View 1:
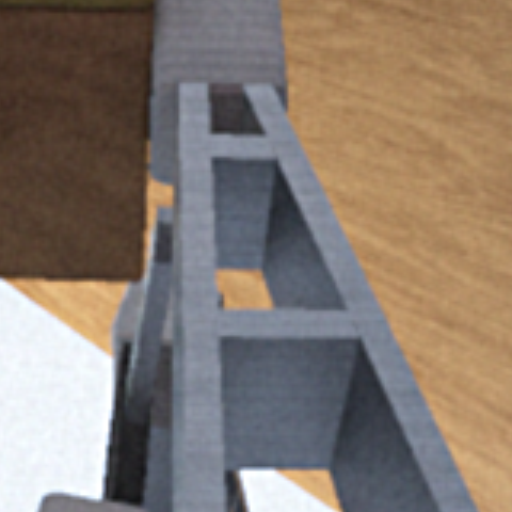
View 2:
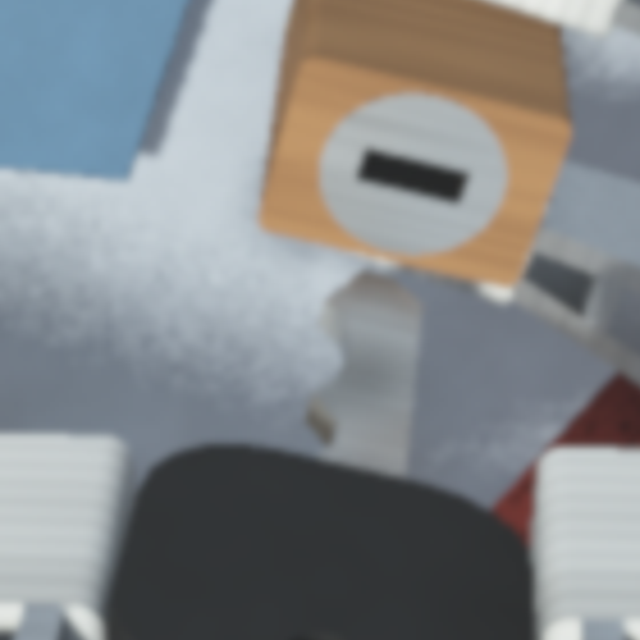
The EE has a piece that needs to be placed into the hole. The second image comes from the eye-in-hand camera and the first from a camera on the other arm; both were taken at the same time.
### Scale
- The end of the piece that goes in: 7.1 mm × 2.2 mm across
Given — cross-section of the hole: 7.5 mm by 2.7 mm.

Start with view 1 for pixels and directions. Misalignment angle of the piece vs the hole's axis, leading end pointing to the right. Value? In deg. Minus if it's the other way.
5.2
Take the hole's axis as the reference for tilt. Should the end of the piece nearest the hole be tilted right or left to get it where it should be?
left
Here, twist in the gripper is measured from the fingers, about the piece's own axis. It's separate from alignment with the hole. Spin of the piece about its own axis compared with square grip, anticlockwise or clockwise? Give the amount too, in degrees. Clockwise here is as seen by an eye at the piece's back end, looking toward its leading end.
12.5° clockwise
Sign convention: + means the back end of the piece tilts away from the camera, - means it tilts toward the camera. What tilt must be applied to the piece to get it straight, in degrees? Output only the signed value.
-3.8
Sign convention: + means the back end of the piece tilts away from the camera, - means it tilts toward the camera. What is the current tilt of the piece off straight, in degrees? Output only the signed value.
+3.8
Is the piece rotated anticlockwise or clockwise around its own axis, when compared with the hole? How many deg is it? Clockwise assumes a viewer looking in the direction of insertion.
1.9° anticlockwise
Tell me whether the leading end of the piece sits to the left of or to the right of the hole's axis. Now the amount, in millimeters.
9.5 mm right
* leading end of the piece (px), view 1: [169, 214]
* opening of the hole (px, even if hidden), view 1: [67, 212]
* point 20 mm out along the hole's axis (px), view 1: [68, 364]
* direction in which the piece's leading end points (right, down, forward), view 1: [0.11, -0.79, -0.60]
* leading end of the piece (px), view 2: [372, 286]
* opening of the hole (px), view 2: [412, 175]
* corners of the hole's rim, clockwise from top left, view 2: [365, 147], [470, 172], [459, 204], [355, 179]
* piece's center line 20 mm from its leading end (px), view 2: [352, 430]
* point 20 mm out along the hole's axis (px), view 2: [409, 339]
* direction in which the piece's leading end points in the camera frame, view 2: [0.04, -0.56, 0.83]
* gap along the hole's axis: 0.3 mm
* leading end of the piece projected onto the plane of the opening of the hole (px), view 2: [373, 283]
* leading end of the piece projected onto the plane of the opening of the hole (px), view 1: [169, 211]
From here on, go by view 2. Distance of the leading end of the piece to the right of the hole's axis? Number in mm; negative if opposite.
-2.5
